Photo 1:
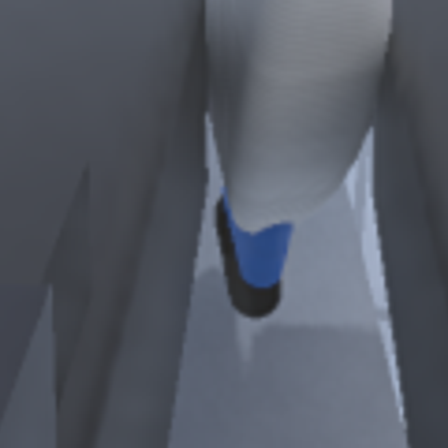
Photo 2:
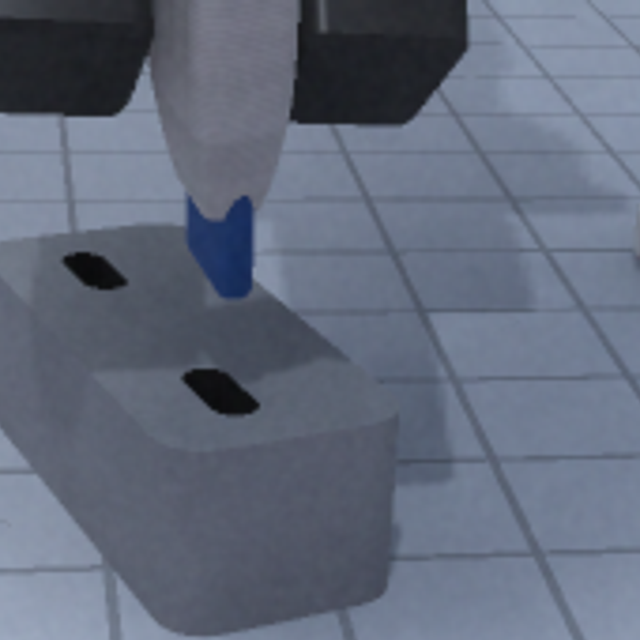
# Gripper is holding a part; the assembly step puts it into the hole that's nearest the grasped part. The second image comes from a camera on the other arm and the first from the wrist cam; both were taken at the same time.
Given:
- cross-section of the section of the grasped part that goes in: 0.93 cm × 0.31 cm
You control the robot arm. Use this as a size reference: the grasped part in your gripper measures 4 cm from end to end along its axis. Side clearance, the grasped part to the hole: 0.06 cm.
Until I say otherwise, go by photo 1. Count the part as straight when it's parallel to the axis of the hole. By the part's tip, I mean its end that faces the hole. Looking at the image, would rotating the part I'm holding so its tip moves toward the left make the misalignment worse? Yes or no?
Yes

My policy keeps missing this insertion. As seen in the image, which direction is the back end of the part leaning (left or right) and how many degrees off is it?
Right, 4 degrees

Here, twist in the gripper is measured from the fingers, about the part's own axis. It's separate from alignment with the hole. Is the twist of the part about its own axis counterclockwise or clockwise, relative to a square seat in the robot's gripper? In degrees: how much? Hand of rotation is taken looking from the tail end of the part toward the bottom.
14 deg counterclockwise

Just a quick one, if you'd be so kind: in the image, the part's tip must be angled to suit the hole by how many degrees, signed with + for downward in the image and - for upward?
-18°

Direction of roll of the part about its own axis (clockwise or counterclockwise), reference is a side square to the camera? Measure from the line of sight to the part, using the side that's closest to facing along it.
counterclockwise
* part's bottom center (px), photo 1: (251, 231)
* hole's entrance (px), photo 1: (247, 251)
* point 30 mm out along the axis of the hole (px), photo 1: (260, 173)
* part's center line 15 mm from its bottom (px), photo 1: (273, 123)
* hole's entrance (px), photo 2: (220, 391)
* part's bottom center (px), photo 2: (219, 267)
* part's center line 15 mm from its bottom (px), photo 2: (219, 107)
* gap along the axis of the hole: 11 mm
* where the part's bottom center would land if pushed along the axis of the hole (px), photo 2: (219, 390)
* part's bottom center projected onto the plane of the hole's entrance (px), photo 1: (247, 254)
